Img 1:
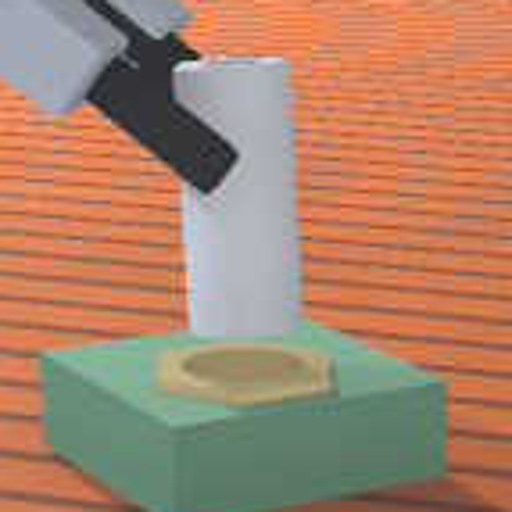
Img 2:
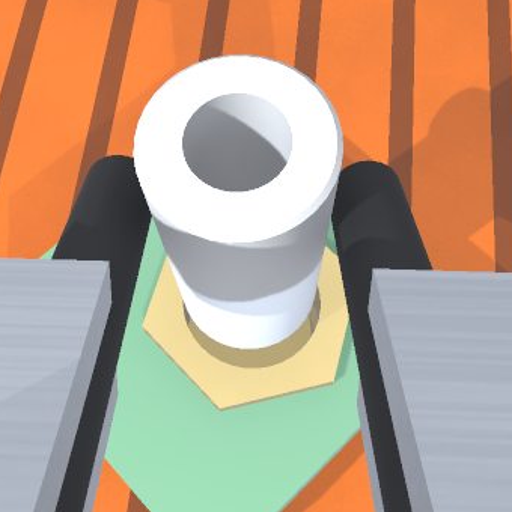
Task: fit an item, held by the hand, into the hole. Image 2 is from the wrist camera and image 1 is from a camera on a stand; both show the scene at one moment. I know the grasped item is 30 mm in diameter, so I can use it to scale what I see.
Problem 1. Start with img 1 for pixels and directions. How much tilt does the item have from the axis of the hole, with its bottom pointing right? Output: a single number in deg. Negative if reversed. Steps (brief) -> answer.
Bottom at (246, 325)
50 mm back along its center line: (235, 137)
If it were straight, that would be at (245, 138)
The difference has a component of 10.2 px left
At about 3.88 px/mm, that's 10.2 / 3.88 = 2.6 mm
Its rear end leans asin(2.6 / 50) = 3° that way, so its bottom points right
Answer: 3
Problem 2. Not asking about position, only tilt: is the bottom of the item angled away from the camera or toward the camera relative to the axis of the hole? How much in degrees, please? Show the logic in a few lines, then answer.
If it were straight, the item would be seen about 75° from end-on
It's seen about 78° from end-on
Its rear end leans 78 - 75 = 3° away from the camera, so its bottom points toward the camera
Answer: 3 degrees toward
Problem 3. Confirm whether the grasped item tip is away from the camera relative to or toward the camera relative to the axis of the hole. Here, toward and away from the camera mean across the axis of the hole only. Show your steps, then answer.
Img 1: bottom at (246, 325), hole at (243, 365)
Img 2: bottom at (248, 282), hole at (251, 300)
Let g be the gap along the axis, d the offset away from img 1's camera, and s the offset to the right in img 1
s ≈ 0.8 mm
In img 1 it looks 10.4 mm out along the axis: 0.96 g + 0.28 d = 10.4
In img 2 it looks -1.0 mm across the axis (right is positive): -0.94 d - 0.33 s = -1.0
Solving: g = 10.6 mm, d = 0.8 mm
Answer: away
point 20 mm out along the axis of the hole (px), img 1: (243, 291)
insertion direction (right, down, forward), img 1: [-0.02, 0.96, 0.29]
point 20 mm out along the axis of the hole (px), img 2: (253, 269)
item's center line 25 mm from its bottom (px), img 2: (245, 245)
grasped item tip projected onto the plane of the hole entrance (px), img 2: (247, 298)
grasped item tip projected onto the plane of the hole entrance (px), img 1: (246, 364)
